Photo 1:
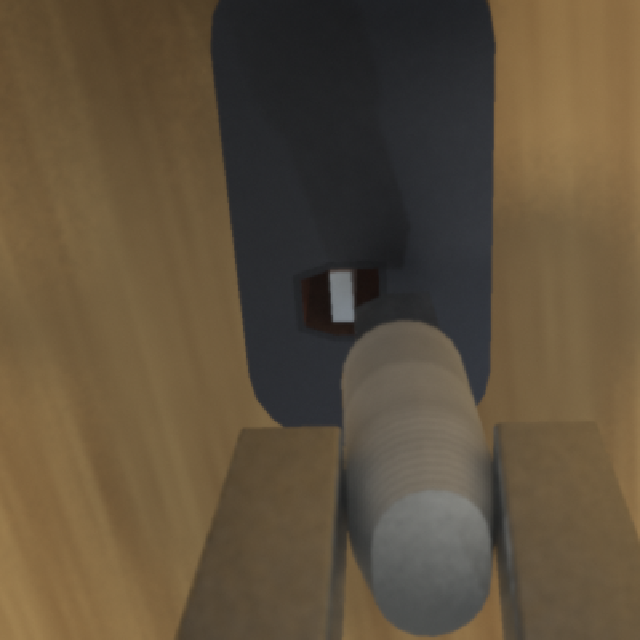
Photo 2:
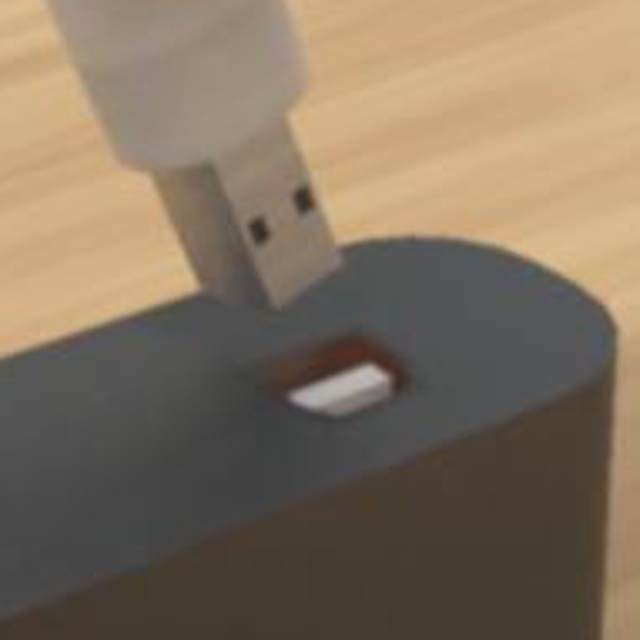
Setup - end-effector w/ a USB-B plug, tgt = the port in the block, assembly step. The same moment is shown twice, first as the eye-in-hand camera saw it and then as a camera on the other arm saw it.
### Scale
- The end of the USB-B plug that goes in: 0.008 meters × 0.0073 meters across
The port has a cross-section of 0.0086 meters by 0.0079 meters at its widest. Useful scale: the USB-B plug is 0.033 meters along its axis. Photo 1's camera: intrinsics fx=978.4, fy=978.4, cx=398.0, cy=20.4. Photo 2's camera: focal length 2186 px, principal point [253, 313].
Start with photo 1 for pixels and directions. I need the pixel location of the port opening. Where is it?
[341, 302]
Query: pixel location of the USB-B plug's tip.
[392, 332]
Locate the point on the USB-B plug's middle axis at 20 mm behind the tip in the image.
[411, 446]
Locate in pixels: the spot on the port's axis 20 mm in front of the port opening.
[329, 465]
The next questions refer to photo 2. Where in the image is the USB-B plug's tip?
[278, 272]
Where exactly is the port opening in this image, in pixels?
[339, 376]
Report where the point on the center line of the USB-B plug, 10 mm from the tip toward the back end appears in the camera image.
[225, 143]
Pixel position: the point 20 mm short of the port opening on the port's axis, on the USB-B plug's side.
[335, 81]
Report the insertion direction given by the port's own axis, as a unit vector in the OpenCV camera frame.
[0.03, 0.88, 0.47]
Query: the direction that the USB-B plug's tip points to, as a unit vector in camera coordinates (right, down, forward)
[0.33, 0.78, 0.53]
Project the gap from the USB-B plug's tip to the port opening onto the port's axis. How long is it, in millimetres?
5.5 mm
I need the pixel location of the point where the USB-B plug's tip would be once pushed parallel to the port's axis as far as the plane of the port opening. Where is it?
[280, 347]
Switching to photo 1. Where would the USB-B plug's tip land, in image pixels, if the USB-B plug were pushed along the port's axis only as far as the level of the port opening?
[392, 294]
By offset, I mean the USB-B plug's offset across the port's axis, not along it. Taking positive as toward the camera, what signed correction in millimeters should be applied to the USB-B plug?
-1.3 mm
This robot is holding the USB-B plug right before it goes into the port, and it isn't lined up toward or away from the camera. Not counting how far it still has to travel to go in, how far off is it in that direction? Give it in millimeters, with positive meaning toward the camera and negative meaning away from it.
+1.3 mm
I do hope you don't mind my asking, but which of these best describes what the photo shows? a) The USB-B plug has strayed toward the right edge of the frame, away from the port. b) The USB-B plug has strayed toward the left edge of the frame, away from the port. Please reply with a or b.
a
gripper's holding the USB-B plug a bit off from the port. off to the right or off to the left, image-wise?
to the right
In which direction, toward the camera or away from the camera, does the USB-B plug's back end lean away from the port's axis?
Toward
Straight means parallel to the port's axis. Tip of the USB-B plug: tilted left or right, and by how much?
Left by 3.6°
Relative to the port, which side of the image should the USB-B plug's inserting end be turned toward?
Right
